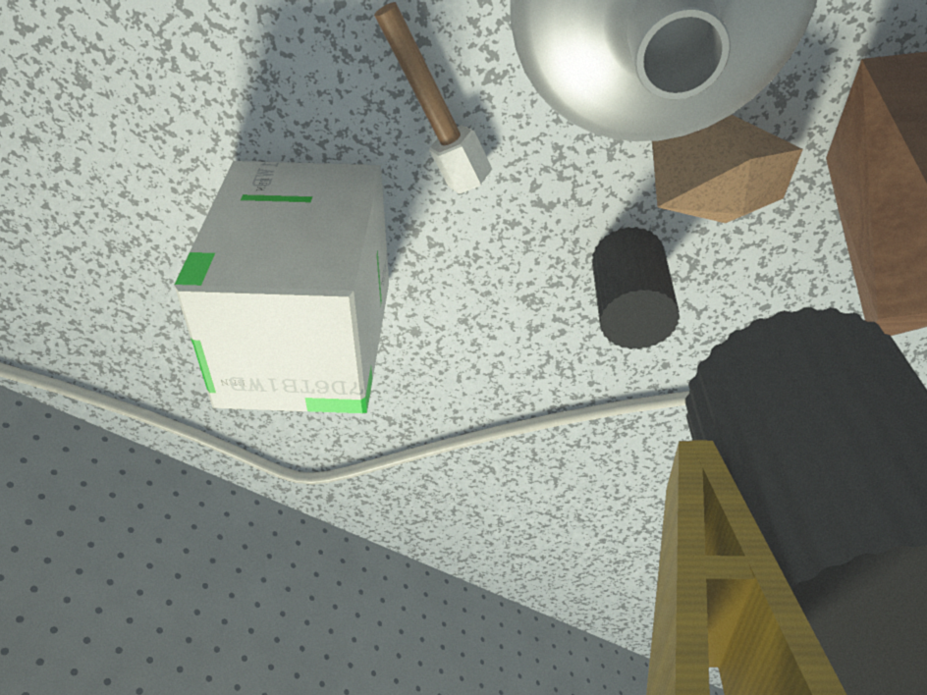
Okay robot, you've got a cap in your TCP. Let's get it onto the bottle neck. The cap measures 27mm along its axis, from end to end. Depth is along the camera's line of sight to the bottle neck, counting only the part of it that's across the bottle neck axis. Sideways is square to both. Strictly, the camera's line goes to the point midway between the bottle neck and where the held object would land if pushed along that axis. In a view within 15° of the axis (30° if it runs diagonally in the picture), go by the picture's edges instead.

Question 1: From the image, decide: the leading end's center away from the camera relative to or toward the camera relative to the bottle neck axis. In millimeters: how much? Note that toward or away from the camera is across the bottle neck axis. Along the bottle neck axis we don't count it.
Away, 6.5 mm
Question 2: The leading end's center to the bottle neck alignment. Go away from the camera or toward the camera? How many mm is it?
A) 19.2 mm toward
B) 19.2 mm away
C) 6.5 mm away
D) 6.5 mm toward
D
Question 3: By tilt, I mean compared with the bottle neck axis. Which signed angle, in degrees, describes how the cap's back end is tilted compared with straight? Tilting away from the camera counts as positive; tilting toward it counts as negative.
-7°
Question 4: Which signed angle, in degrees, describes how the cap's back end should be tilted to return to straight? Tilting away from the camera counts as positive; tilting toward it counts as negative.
+7°
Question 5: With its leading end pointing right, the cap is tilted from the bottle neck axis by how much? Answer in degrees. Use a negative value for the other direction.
-3
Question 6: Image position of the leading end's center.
[791, 394]
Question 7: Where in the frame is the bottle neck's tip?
[682, 56]
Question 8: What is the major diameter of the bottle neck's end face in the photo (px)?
103 px
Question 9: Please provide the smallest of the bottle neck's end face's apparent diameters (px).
85 px
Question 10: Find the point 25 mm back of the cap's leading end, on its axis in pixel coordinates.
[889, 613]
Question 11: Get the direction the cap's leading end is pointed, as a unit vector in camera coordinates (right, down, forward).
[0.06, -0.61, 0.79]
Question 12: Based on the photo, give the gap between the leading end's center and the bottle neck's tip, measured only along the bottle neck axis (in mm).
62.8 mm
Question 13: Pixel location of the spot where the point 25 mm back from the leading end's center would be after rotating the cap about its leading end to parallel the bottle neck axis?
[876, 637]
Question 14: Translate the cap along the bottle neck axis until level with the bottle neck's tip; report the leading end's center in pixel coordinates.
[687, 97]
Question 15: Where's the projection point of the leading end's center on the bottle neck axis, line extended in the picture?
[790, 345]
